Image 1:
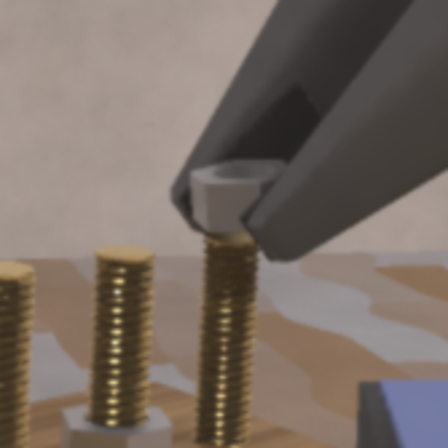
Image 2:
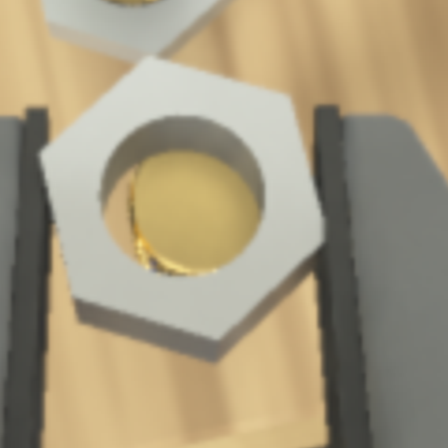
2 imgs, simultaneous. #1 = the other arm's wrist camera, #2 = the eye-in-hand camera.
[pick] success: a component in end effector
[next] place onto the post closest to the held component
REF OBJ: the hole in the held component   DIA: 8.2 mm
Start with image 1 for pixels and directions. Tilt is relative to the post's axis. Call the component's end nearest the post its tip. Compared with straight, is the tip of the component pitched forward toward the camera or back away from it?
The tip is pitched back away from the camera.

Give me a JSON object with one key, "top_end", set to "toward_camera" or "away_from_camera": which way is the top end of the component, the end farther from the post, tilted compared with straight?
{"top_end": "toward_camera"}

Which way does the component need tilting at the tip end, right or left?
Left

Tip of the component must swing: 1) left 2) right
1

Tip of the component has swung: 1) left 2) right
2

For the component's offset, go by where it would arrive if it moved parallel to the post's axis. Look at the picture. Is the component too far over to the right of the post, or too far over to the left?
right

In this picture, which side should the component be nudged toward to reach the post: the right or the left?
It should be nudged toward the left.
